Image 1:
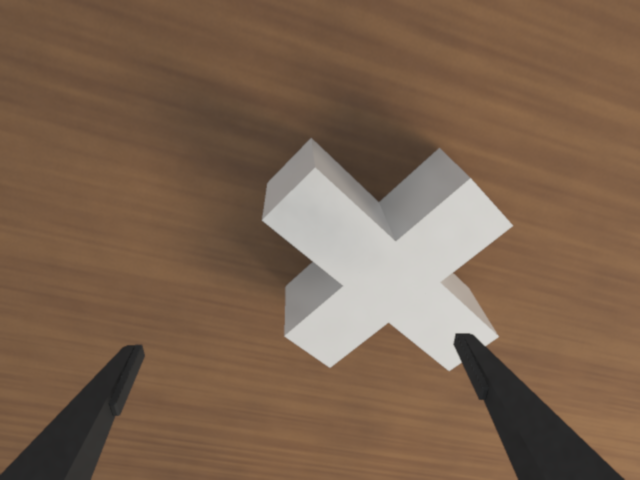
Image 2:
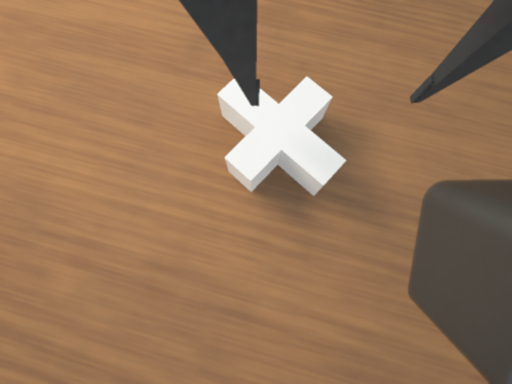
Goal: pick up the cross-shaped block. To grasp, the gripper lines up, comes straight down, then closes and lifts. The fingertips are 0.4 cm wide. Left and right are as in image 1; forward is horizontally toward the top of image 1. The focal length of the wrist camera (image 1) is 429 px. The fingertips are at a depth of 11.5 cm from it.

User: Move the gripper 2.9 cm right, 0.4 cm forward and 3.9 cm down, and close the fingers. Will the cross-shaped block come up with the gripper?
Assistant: Yes

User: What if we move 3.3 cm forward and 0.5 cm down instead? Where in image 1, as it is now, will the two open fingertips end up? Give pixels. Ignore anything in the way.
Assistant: [122, 229] and [467, 221]

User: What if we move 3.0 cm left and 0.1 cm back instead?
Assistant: [28, 355] and [344, 344]

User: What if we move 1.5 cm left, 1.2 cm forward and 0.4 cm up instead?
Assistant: [65, 326] and [405, 314]

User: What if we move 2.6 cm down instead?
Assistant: [169, 290] and [427, 283]
